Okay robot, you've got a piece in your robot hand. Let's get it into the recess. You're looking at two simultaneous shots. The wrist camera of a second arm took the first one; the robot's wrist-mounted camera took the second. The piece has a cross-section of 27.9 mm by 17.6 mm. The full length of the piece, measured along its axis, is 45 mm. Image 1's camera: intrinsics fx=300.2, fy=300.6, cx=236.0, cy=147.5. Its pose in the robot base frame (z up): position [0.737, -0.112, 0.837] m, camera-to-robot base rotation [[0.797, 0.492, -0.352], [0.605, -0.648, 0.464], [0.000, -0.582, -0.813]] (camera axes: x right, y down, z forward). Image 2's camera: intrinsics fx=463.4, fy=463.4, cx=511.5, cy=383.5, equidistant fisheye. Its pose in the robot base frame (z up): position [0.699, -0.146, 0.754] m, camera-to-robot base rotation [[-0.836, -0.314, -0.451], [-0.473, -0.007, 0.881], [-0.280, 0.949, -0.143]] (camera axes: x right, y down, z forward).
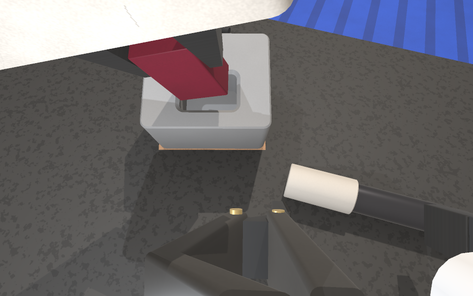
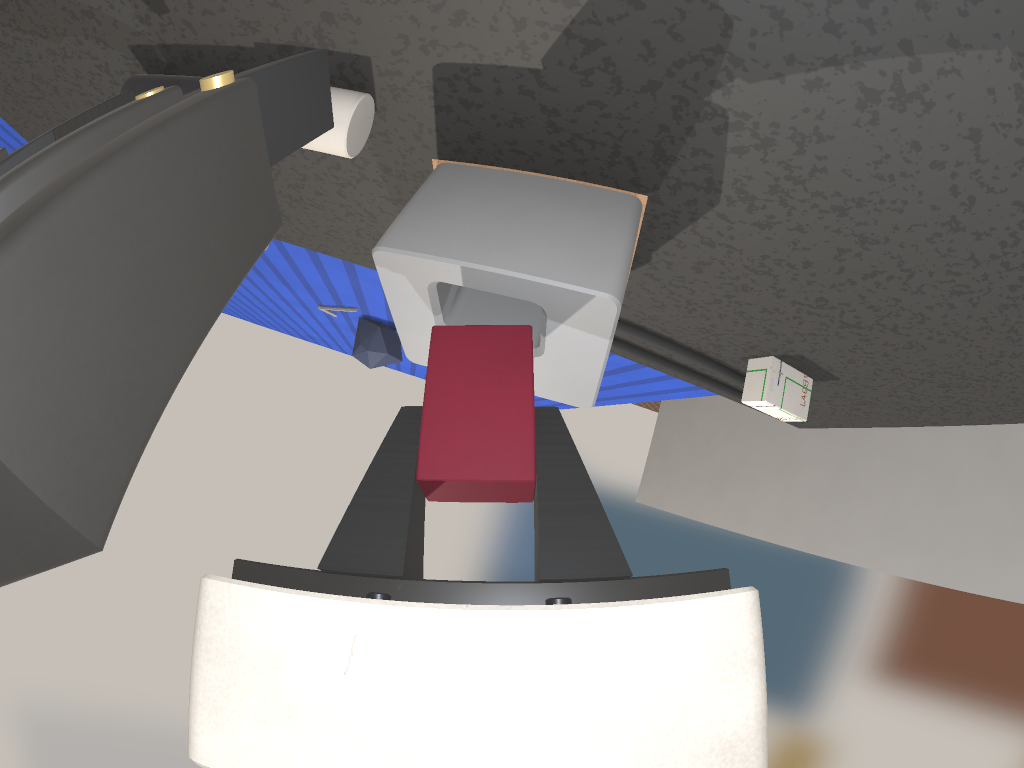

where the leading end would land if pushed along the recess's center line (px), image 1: (205, 88)

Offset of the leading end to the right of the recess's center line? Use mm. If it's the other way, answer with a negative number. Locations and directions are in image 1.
-1
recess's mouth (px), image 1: (208, 90)
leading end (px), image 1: (204, 82)
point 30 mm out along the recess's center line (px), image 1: (202, 63)
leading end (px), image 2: (483, 343)
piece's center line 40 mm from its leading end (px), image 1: (164, 41)

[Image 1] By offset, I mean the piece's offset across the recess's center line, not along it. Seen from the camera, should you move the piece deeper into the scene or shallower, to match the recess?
Shallower

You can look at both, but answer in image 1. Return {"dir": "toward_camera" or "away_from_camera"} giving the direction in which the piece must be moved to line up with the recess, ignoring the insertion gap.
{"dir": "toward_camera"}
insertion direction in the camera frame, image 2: [0.31, -0.81, 0.49]
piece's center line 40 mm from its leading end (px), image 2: (478, 474)
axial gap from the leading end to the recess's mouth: 7 mm
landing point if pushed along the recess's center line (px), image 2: (491, 324)
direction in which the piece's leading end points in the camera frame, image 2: [0.00, -0.86, 0.52]

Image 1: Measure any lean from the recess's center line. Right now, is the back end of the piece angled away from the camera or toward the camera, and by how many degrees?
Away from the camera, 4.5 degrees

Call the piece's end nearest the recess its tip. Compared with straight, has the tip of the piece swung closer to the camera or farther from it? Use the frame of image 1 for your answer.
closer

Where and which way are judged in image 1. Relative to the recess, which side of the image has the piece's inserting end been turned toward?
Right
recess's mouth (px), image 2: (486, 320)
